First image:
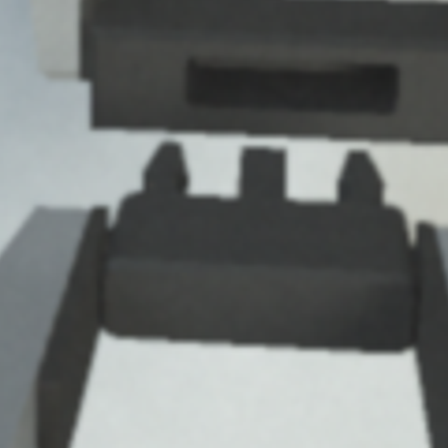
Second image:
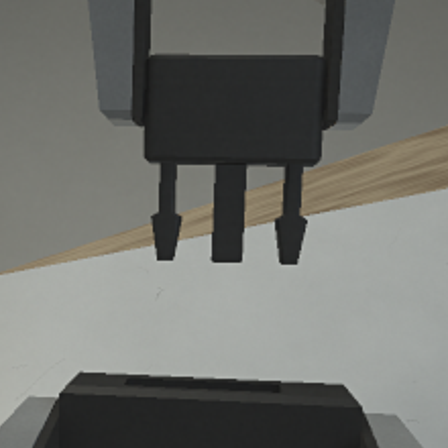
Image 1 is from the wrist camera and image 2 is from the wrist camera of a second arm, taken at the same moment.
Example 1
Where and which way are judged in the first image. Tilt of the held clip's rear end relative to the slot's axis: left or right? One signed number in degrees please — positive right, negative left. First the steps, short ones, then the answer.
Leading end at (263, 170)
30 mm back along its center line: (259, 260)
If it were straight, that would be at (258, 261)
The difference has a component of 0.3 px right
At about 7.87 px/mm, that's 0.3 / 7.87 = 0.0 mm
Its rear end leans asin(0.0 / 30) = 0° that way
Answer: 0
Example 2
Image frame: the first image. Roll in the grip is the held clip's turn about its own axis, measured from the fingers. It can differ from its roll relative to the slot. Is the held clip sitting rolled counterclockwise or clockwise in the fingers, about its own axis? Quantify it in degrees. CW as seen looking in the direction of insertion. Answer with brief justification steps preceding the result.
Across its leading end, its midline runs from (159, 165) to (368, 175)
Square in the fingers, that would run from (159, 165) to (368, 175)
So it's rolled about 0°
Answer: 0°
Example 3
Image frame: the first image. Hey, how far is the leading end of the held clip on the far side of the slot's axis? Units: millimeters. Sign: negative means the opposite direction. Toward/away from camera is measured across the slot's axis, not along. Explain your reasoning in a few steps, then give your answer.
The first image: leading end at (263, 170), slot at (291, 85)
The second image: leading end at (226, 261), slot at (202, 385)
Let g be the gap along the axis, d the offset away from the first image's camera, and s the offset to the right in the first image
s ≈ -4.2 mm
In the first image it looks 12.4 mm out along the axis: 0.33 g + 0.94 d + 0.03 s = 12.4
In the second image it looks 27.9 mm out along the axis: 0.98 g + 0.2 d = 27.9
Solving: g = 27.7 mm, d = 3.6 mm
Answer: 3.6
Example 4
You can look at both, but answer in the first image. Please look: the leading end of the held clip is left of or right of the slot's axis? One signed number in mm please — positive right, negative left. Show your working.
Leading end at (263, 170), slot at (291, 85)
Gap along the axis ≈ 27.7 mm
Pushed straight in, it lands at (265, 105)
Its miss has a component of 25.3 px left
Scale that way ≈ 6.06 px/mm
Offset = 25.3 / 6.06 = 4.2 mm
Answer: -4.2
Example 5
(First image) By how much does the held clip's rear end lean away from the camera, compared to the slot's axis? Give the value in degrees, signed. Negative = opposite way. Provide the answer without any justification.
0
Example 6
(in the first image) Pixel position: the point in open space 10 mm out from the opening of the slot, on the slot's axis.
(291, 106)
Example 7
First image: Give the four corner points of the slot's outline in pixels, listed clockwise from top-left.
(185, 55), (401, 64), (397, 115), (184, 106)
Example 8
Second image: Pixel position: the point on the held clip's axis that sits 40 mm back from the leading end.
(234, 75)
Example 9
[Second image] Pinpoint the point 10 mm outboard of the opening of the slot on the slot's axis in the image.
(204, 341)
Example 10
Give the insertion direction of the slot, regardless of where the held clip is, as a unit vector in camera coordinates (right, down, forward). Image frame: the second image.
[-0.03, 0.99, 0.16]
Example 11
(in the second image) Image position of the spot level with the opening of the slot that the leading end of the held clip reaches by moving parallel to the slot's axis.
(220, 382)
